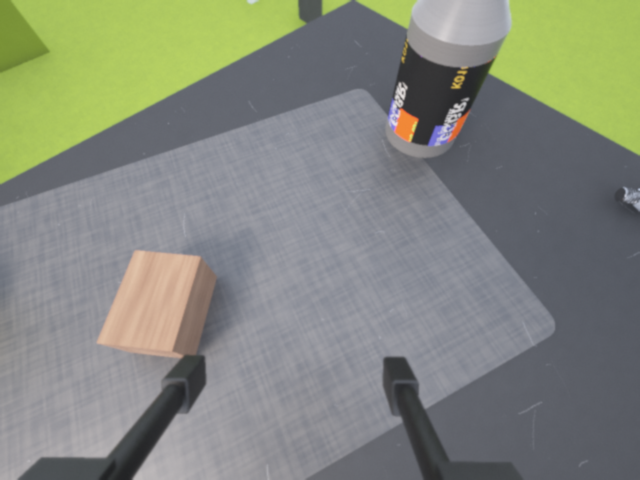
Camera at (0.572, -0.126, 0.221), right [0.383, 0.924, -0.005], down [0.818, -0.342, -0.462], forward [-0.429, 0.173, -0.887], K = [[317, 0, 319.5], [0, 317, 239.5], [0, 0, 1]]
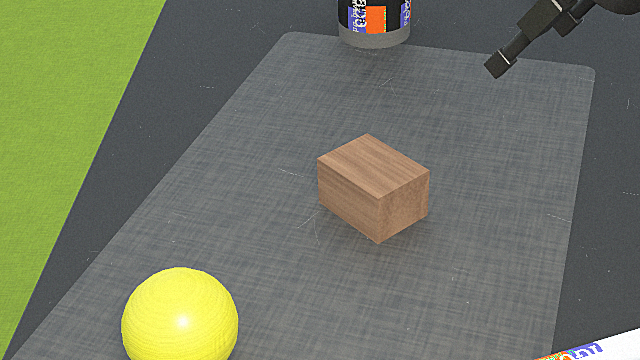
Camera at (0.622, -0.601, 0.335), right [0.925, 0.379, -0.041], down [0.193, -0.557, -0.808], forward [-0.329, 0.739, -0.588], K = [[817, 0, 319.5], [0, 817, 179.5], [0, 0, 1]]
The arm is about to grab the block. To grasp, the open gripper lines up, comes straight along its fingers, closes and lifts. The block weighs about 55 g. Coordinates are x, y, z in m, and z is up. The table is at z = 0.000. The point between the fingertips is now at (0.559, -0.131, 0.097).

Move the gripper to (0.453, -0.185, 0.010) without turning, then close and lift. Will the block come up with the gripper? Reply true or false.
true
